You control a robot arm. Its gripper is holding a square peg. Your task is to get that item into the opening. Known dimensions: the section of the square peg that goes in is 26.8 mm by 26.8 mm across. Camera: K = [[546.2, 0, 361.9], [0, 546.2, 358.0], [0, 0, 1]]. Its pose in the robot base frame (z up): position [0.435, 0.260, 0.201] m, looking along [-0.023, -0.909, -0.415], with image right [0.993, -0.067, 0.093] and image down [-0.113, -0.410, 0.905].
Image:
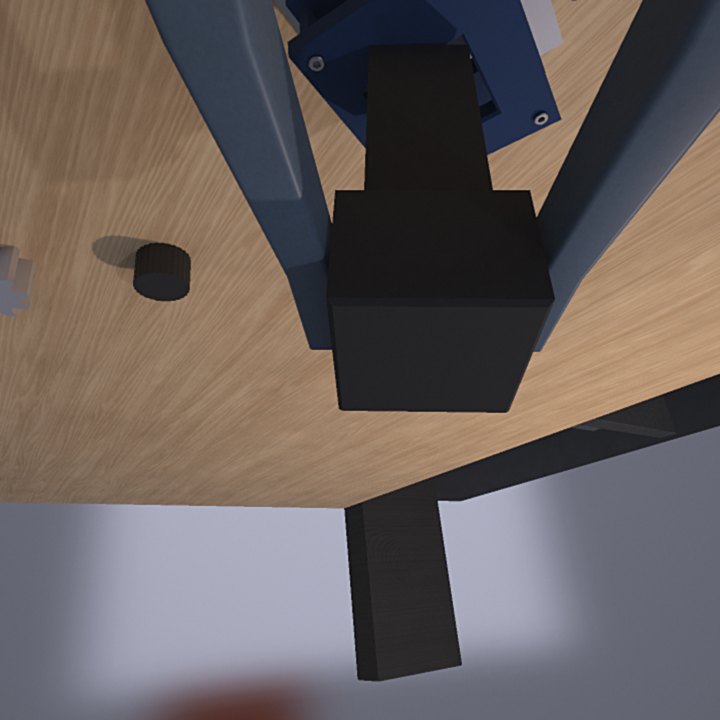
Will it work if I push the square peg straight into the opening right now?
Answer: Not yet. Tilt the square peg's rear end 4 deg right and 11 deg away from the camera, pivoting on its tip. Roll it 31 deg counterclockwise, as seen from its rear end. Shift the square peg 4.7 mm right and 9.4 mm away from the camera. Then slide it straight in.

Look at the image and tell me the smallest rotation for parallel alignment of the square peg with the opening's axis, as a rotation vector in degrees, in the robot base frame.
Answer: [10, 6, 0]

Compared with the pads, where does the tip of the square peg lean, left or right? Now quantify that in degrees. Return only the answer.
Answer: 0 deg

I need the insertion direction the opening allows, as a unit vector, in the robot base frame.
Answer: [0.00, 0.00, -1.00]

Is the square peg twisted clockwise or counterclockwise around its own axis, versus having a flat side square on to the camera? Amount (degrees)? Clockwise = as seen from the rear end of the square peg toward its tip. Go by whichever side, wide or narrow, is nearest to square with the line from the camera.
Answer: clockwise, 6 deg

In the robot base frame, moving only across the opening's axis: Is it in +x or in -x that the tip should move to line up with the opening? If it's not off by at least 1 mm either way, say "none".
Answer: +x

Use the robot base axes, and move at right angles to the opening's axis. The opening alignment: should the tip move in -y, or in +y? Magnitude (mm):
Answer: -y, 8.3 mm

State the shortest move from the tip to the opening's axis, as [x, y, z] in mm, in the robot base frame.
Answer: [6.5, -8.3, 0.0]

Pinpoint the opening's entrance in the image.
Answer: [434, 103]

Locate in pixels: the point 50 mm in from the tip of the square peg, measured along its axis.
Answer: [421, 207]

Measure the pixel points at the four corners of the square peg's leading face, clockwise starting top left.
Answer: [369, 45], [468, 44], [456, 134], [370, 134]

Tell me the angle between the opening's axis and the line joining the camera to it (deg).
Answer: 42 deg

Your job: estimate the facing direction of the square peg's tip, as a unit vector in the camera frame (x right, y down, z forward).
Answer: [0.03, -0.82, 0.57]

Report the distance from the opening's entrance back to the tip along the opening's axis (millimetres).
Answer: 4.0 mm

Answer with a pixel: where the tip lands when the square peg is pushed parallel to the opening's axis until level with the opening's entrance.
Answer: [413, 83]
